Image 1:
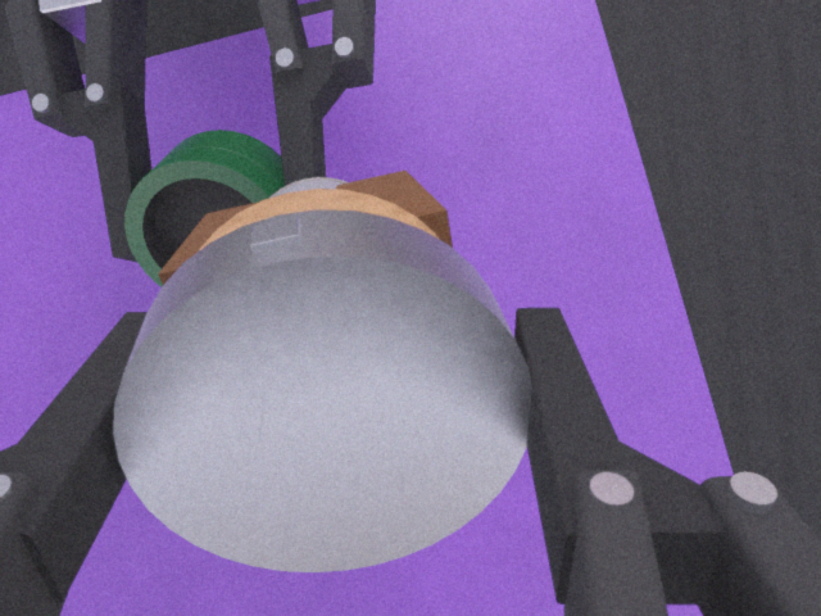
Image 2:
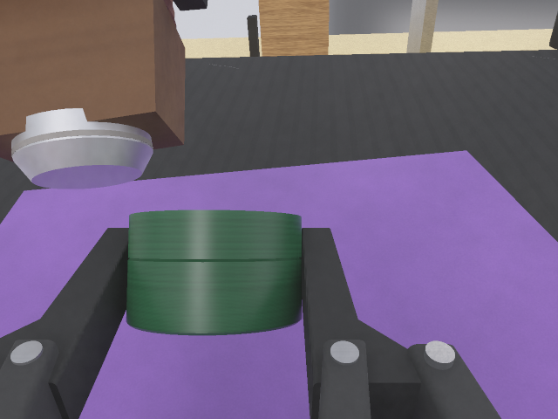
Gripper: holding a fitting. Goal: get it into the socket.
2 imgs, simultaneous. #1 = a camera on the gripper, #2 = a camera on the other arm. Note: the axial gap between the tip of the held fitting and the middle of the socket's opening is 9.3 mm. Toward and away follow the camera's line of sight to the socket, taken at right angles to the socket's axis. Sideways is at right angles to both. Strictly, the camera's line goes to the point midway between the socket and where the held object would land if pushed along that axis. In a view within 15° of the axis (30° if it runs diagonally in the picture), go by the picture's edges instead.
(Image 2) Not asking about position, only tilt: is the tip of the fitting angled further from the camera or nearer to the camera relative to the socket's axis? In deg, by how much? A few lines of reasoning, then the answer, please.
Tip at (89, 178)
30 mm back along its center line: (76, 59)
If it were straight, that would be at (94, 56)
The difference has a component of 3.3 px further from the camera
At about 1.79 px/mm, that's 3.3 / 1.79 = 1.8 mm
Its tail end leans asin(1.8 / 30) = 3° that way, so its tip points nearer to the camera
=> nearer, 3 deg
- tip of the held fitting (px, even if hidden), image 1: (322, 233)
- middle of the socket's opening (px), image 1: (207, 239)
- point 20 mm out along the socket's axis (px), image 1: (181, 279)
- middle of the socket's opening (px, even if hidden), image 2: (217, 217)
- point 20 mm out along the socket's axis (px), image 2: (218, 135)
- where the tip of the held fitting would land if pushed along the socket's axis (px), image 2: (87, 216)
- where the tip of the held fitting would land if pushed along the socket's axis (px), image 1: (327, 216)
